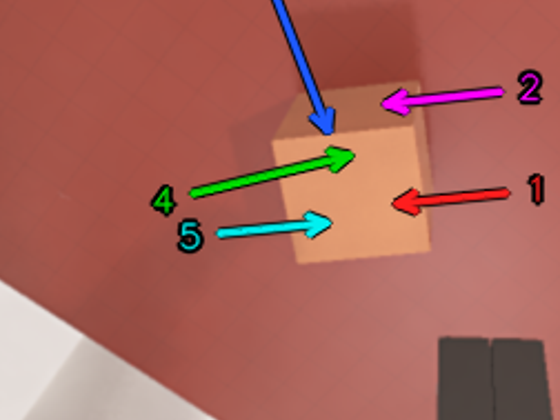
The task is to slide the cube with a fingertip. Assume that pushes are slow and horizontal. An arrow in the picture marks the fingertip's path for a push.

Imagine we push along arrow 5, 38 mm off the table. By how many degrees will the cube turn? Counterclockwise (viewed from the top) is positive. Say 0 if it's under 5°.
19
